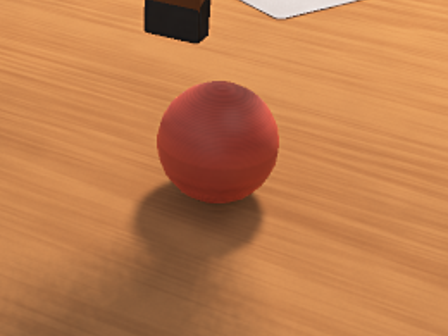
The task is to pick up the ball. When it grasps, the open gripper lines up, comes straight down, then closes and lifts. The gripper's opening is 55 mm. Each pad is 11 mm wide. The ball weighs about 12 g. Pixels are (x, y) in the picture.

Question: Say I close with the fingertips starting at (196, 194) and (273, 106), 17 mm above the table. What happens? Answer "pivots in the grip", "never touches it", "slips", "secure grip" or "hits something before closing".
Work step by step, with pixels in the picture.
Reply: Way in: clear.
The fingers overlap it by 17 mm from their tips.
Width at the pads: 33 mm
Once gripped, the pads press on it head-on.
Weight: about 12 g
Center of mass: (217, 142), 6 mm horizontally from the middle of where it's gripped
The pads can hold that.
Answer: secure grip
